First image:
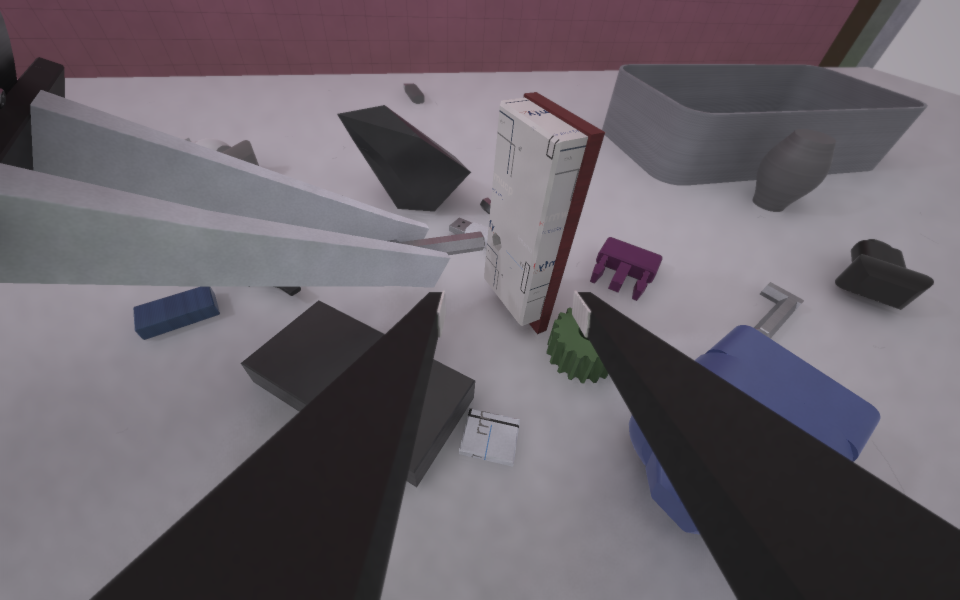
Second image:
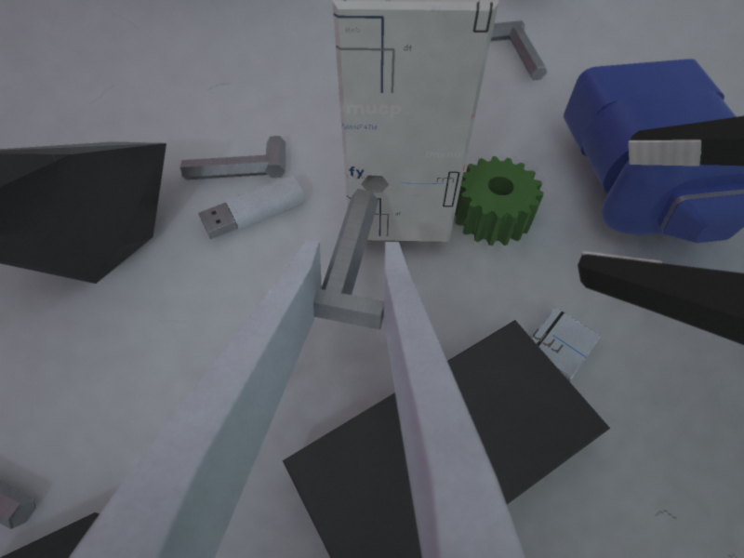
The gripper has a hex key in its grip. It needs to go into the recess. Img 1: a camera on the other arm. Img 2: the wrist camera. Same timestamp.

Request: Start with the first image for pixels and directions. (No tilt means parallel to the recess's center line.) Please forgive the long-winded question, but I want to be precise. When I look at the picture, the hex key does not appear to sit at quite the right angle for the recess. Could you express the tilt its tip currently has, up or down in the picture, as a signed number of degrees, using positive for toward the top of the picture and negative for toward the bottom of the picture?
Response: -7°
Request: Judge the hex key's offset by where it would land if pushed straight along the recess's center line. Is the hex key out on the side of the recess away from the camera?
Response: Yes
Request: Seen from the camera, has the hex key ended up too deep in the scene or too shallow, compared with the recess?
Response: Too deep
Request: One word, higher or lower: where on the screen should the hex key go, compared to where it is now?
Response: lower
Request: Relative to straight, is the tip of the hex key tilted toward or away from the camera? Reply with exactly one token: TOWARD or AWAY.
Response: TOWARD
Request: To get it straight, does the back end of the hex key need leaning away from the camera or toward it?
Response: Toward the camera
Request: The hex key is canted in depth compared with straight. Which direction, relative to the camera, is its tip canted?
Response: Toward the camera
